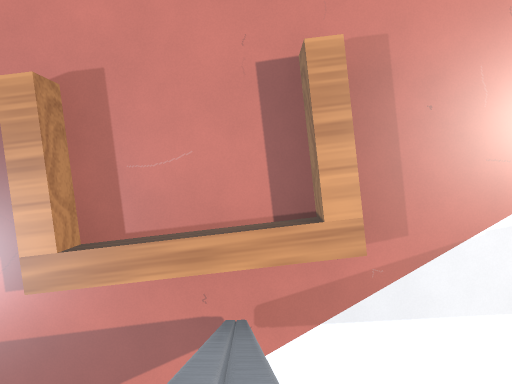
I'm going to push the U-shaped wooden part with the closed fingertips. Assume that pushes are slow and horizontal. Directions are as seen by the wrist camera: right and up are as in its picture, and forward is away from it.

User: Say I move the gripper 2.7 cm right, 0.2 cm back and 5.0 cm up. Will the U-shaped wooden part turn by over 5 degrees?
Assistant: Yes
